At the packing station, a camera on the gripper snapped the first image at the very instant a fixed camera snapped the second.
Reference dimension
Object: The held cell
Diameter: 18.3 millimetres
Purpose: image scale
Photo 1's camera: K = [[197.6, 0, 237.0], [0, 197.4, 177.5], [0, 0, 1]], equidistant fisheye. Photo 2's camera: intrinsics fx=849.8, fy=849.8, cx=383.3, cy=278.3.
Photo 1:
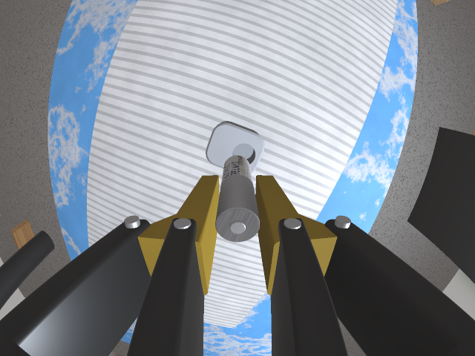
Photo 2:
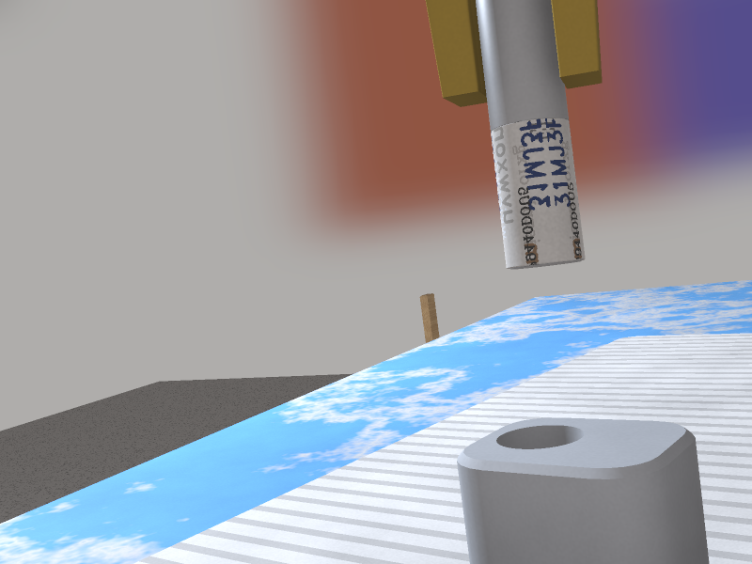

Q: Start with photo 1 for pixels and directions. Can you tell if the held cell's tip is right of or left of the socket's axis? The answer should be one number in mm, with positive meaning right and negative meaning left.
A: -6.1
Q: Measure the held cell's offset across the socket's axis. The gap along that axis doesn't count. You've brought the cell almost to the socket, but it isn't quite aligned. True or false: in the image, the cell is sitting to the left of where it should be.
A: True
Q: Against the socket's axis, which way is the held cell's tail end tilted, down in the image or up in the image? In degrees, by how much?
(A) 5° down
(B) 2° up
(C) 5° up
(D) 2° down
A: A
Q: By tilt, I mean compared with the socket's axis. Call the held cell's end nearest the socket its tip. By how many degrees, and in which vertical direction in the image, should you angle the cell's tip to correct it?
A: 5° down
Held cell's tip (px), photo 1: (236, 167)
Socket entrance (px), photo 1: (243, 154)
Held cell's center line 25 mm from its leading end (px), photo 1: (237, 183)
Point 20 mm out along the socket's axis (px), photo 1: (244, 160)
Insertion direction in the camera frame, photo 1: [0.00, -0.33, 0.95]
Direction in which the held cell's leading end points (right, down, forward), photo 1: [-0.01, -0.41, 0.91]
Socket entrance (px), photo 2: (539, 436)
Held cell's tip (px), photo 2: (545, 265)
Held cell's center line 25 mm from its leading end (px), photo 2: (533, 159)
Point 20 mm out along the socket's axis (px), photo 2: (529, 354)
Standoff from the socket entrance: 40.6 mm
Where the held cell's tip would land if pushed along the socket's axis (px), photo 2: (566, 434)
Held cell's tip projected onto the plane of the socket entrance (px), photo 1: (237, 155)
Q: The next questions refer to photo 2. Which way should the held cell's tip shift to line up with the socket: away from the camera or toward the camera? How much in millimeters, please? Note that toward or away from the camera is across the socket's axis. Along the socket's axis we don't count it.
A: 0.4 mm away
